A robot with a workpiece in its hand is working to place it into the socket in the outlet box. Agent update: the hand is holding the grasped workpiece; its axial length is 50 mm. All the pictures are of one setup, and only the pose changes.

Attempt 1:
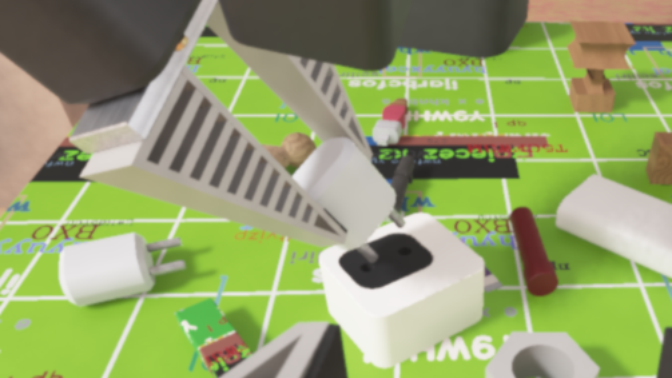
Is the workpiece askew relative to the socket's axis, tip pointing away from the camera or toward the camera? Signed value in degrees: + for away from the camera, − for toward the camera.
11

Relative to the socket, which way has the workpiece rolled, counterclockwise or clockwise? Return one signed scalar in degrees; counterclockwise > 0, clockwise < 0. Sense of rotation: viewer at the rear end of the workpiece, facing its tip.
7

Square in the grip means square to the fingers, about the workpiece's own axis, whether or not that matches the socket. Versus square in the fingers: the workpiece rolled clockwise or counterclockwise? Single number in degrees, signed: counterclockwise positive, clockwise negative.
-31
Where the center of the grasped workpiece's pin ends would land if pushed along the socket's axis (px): [389, 253]

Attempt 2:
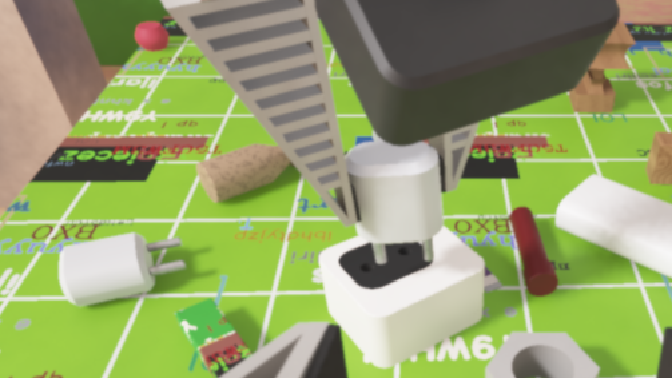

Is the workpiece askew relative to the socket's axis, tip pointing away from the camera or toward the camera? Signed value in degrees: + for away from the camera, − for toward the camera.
3

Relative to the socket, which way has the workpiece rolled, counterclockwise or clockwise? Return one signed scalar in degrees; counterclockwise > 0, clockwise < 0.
-34

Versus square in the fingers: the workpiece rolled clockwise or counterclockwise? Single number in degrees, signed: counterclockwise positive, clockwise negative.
-25
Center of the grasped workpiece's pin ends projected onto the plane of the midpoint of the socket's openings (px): [407, 282]

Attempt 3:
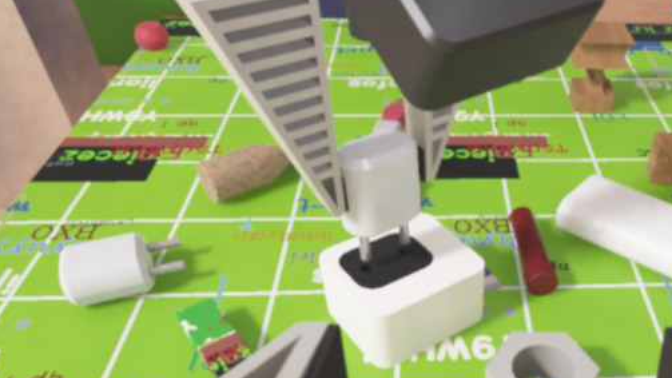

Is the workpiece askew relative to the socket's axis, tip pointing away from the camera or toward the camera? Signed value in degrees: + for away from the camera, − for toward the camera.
0

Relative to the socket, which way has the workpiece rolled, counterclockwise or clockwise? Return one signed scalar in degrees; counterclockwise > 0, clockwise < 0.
0

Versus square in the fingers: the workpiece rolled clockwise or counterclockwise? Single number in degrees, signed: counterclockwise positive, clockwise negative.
0
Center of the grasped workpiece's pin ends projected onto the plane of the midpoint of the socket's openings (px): [387, 259]

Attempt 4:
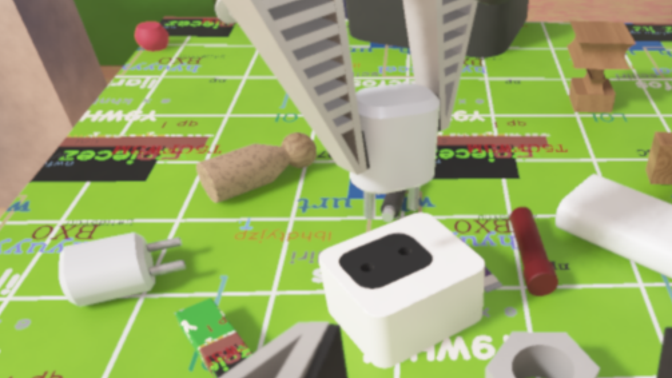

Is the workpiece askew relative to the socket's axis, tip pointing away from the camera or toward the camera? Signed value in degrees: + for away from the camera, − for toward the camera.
1

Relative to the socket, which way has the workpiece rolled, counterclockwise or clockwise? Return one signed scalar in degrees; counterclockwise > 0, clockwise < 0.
-8

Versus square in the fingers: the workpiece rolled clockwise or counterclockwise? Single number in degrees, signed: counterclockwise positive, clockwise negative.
-18
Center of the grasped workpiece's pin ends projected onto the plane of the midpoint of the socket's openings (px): [395, 259]

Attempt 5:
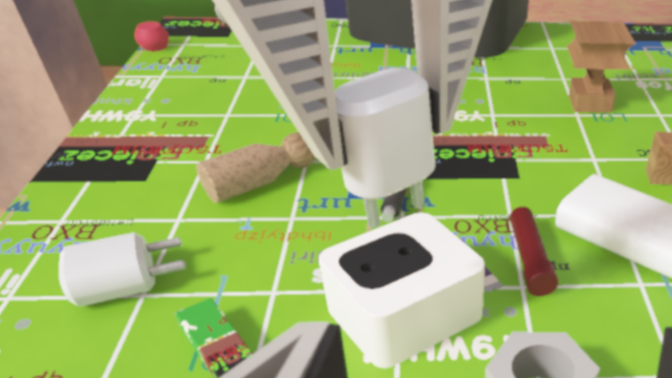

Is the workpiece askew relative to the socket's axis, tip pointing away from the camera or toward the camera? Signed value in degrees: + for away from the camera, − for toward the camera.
2

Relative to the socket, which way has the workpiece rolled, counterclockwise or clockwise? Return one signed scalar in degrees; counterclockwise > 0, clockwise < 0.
0

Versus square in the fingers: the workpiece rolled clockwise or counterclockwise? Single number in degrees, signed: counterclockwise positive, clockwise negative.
0
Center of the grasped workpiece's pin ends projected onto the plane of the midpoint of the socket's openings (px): [402, 290]

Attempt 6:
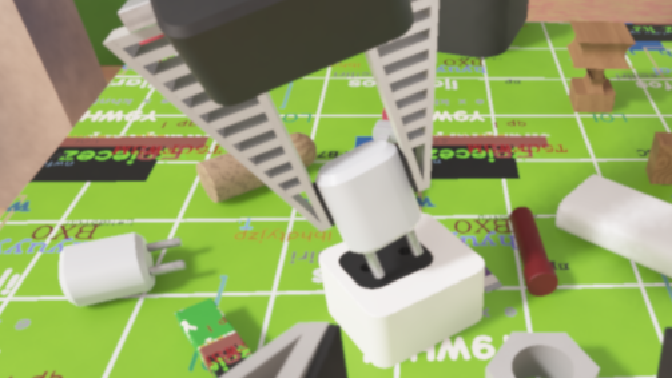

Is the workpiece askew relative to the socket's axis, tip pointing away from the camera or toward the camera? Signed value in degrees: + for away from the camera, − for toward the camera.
-7

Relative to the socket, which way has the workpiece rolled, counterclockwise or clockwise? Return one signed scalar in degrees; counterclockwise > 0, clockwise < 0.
-3

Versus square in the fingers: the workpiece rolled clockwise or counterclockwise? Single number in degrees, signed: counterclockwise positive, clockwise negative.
15
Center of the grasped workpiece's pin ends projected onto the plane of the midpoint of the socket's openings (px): [400, 272]

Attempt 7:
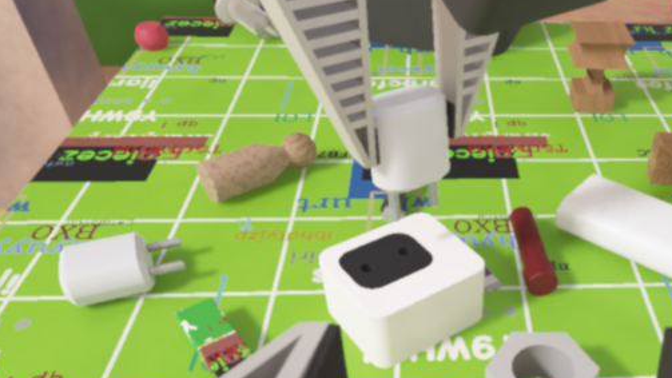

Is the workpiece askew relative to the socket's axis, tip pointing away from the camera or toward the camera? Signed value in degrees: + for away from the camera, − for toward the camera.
-5

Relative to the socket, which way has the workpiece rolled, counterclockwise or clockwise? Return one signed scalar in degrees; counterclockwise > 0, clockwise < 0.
-1

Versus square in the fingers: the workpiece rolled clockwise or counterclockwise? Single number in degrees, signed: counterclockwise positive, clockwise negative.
-1
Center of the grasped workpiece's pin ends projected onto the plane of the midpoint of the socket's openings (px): [417, 244]

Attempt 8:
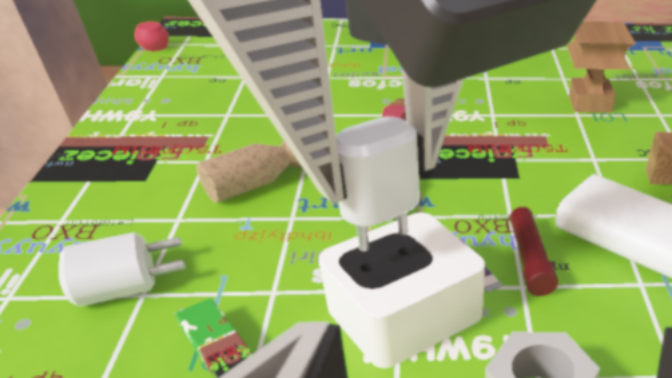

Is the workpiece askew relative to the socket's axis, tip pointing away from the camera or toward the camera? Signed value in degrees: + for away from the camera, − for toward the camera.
0

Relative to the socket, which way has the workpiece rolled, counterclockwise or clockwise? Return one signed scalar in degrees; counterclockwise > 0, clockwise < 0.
0

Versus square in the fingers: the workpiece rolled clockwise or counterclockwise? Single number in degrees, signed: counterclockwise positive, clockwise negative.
0
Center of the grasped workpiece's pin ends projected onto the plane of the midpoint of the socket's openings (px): [386, 259]
